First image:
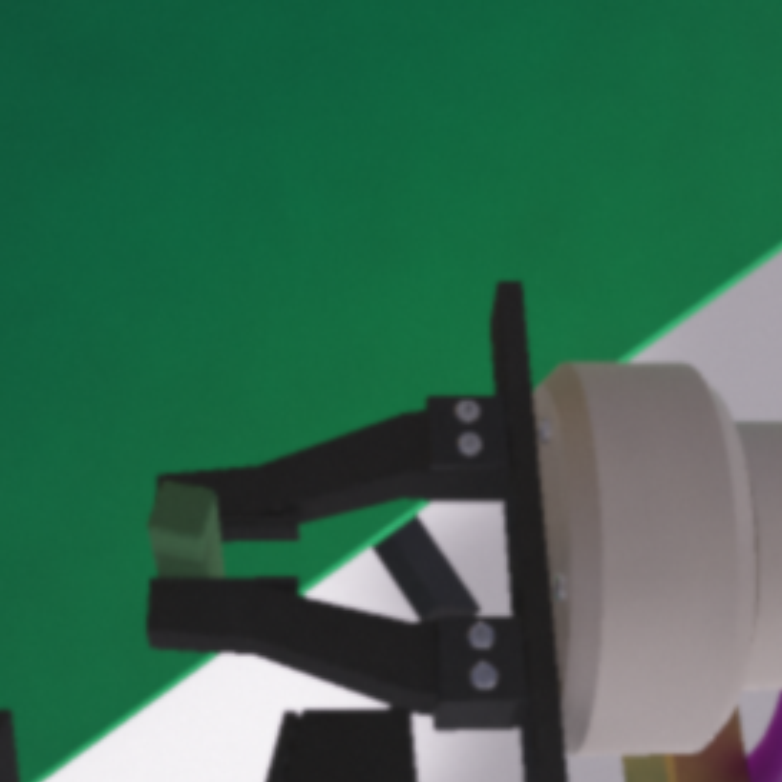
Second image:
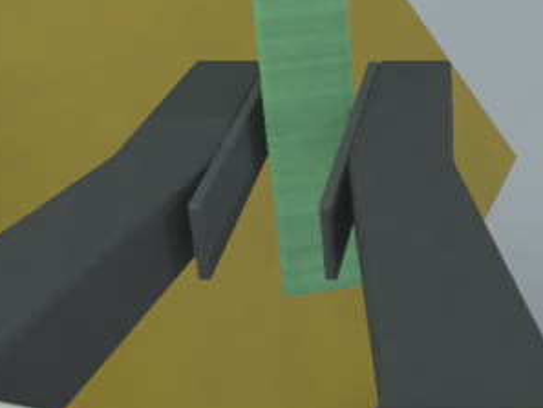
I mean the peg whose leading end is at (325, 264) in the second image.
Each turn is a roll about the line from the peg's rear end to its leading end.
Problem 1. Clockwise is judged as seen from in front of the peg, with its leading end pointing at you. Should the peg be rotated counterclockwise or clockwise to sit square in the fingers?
Counterclockwise

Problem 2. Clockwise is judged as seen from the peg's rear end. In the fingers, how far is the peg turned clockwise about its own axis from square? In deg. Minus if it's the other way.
-13

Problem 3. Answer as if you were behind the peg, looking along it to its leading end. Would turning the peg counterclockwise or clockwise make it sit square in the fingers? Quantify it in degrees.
13° clockwise
